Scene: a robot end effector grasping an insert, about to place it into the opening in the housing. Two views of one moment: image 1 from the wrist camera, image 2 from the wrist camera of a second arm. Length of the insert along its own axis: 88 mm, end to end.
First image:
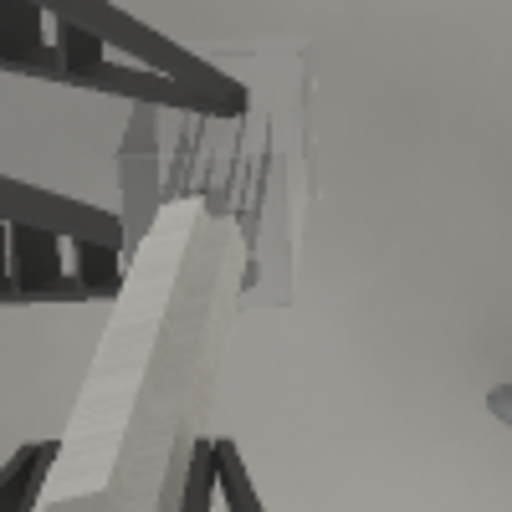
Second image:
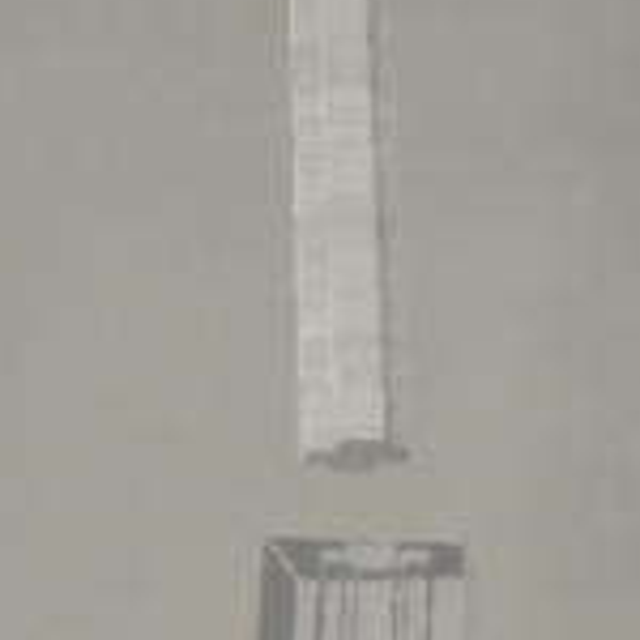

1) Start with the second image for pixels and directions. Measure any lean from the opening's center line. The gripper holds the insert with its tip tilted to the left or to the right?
The tip is tilted to the right.
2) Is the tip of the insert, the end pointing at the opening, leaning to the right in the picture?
Yes
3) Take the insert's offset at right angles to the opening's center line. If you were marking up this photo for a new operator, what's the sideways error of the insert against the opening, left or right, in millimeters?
Left, 3.0 mm
